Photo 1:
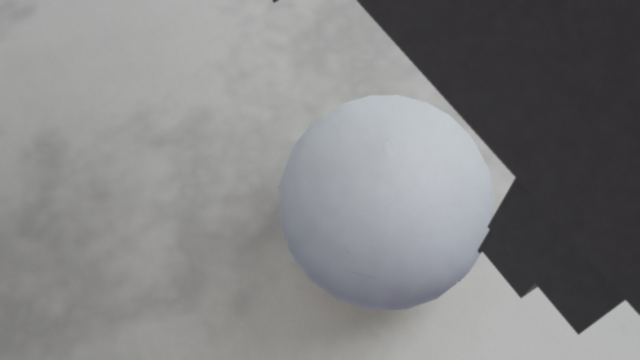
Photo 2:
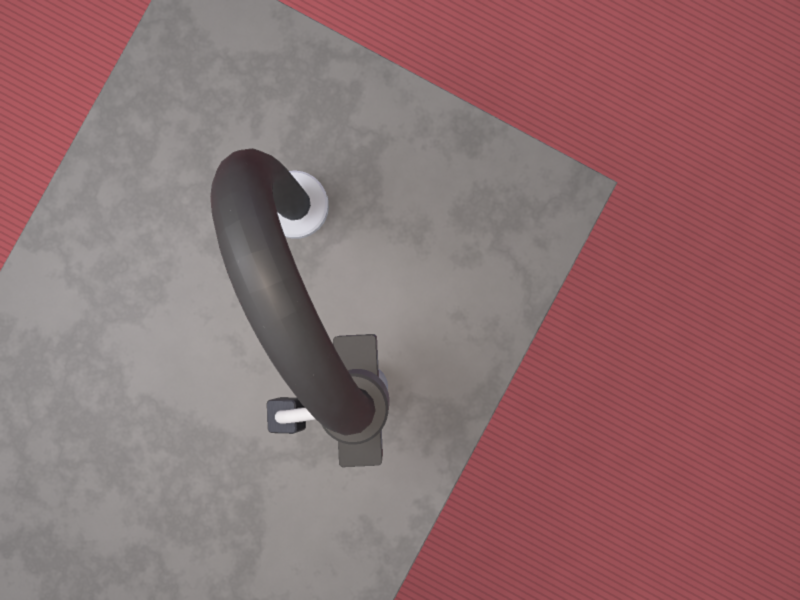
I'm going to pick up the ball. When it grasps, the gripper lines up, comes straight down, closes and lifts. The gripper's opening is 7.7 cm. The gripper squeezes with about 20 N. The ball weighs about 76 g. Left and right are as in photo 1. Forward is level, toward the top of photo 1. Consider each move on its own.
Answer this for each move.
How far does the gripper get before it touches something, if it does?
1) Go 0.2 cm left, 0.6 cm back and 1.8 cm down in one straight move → All the way
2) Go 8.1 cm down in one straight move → About 6.7 cm
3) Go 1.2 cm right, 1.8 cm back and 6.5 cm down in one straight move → About 4.0 cm
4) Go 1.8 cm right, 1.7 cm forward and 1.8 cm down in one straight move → All the way
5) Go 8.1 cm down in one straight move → About 6.8 cm
